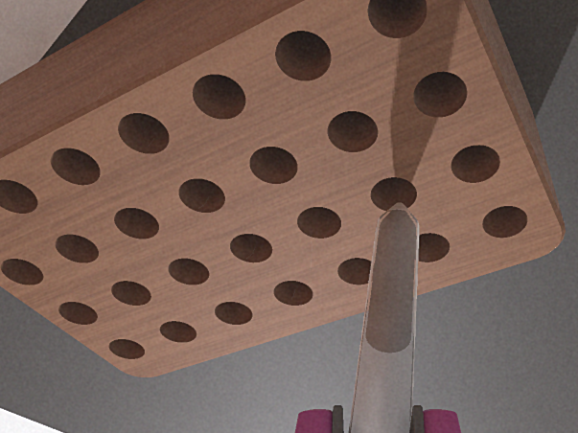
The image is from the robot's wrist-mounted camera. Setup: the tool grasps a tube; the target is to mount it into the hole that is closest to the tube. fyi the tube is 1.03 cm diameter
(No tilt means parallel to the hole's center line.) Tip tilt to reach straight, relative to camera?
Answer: 11° toward the camera.

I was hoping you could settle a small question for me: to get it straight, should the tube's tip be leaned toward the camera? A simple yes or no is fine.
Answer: Yes

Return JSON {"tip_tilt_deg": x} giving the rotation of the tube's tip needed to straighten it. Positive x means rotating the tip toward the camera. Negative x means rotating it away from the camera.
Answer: {"tip_tilt_deg": 11}

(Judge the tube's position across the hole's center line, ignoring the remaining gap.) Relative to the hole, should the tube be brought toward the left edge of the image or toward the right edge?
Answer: It should be brought toward the left edge.

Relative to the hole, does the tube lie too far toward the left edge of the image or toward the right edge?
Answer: It lies too far toward the right edge.

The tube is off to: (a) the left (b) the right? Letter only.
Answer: b

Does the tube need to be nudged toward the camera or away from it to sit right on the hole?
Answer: Toward it

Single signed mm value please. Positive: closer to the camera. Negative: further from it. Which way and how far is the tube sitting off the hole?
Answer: -2.8

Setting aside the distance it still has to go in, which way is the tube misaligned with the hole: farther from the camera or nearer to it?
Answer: Farther

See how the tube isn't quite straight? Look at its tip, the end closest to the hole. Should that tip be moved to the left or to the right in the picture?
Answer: Left

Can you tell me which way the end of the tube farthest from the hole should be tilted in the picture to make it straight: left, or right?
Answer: Right
